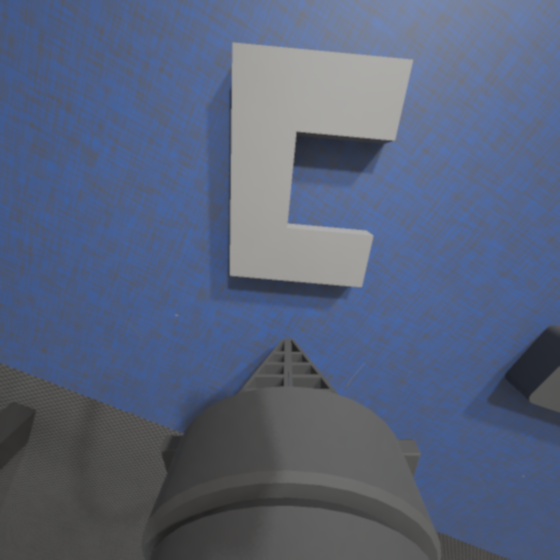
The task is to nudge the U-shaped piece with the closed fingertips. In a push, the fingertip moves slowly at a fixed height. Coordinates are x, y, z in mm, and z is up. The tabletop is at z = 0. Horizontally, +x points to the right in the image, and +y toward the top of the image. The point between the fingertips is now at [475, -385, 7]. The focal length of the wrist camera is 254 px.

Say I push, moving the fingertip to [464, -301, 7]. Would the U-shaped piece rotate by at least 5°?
Yes.
